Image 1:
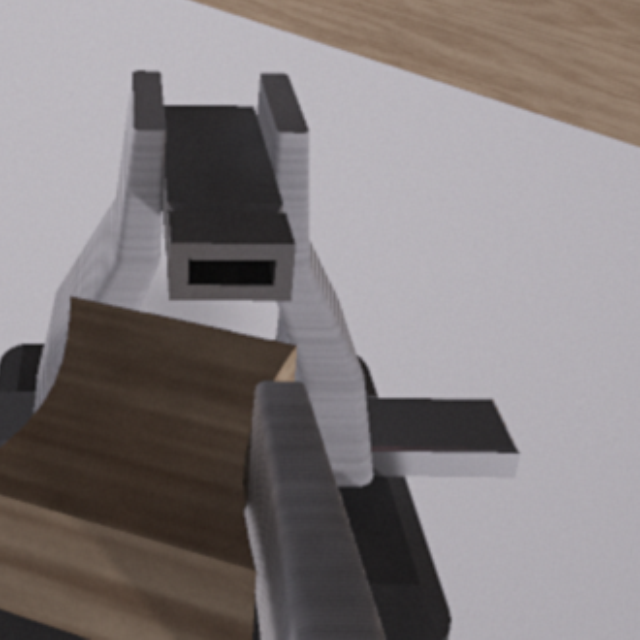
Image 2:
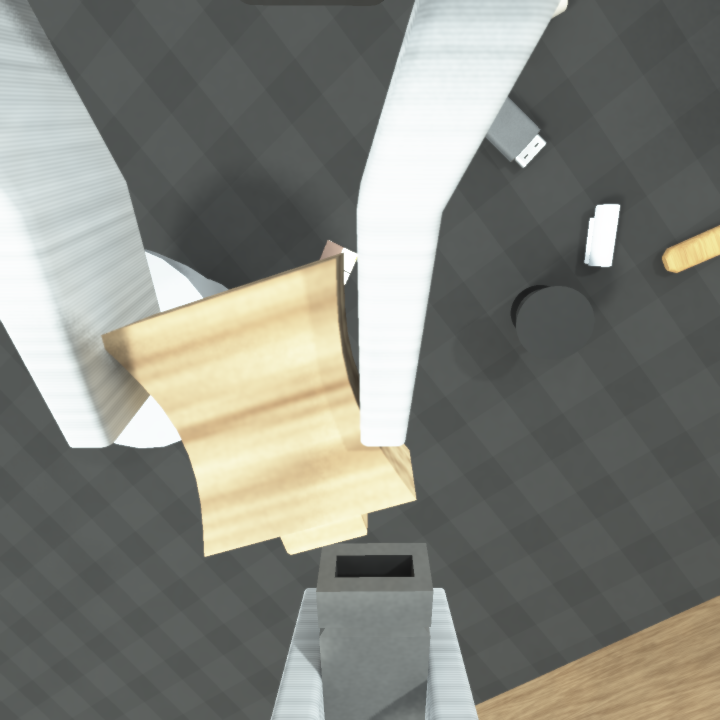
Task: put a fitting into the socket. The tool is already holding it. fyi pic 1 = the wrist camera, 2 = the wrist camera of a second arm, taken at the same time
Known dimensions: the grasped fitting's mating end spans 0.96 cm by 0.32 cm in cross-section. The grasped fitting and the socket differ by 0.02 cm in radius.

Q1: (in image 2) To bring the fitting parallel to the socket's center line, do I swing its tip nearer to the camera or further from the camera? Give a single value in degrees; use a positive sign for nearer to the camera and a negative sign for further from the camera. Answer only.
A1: -7

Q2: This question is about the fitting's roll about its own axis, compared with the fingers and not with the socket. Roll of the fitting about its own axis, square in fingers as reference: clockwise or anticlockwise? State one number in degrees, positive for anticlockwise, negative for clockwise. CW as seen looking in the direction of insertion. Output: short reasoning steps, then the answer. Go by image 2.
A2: Across its tip, its midline runs from (293, 545) to (366, 526)
Square in the fingers, that would run from (293, 546) to (366, 525)
So it's rolled about 1° clockwise
Answer: -1

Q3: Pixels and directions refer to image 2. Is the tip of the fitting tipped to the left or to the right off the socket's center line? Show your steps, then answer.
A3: Tip at (329, 535)
30 mm back along its center line: (229, 291)
If it were straight, that would be at (317, 282)
The difference has a component of 93.9 px to the left
At about 10.6 px/mm, that's 93.9 / 10.6 = 8.9 mm
Its back end leans asin(8.9 / 30) = 17° that way, so its tip points to the right
Answer: right

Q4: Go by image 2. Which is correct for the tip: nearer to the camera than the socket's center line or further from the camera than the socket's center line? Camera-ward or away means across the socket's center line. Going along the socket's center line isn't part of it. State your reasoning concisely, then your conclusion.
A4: Image 2: tip at (329, 535), socket at (374, 565)
Image 1: tip at (189, 333), socket at (231, 272)
Let g be the gap along the axis, d the offset away from image 2's camera, and s the offset to the right in image 2
s ≈ -5.4 mm
In image 2 it looks 3.2 mm out along the axis: 0.68 g + 0.73 d + 0.05 s = 3.2
In image 1 it looks 5.3 mm out along the axis: 0.62 g - 0.77 d + 0.11 s = 5.3
Solving: g = 7.1 mm, d = -1.9 mm
Answer: nearer
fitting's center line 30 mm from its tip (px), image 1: (95, 582)
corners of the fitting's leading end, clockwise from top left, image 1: (148, 312), (232, 330), (230, 355), (147, 336)
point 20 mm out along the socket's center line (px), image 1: (257, 417)
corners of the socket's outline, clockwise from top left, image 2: (336, 555), (412, 554), (414, 576), (334, 577)
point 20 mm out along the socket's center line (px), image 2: (374, 430)
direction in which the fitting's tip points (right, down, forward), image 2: [0.30, 0.91, 0.27]
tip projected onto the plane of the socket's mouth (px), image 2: (331, 580)
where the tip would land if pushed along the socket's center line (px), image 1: (184, 288)
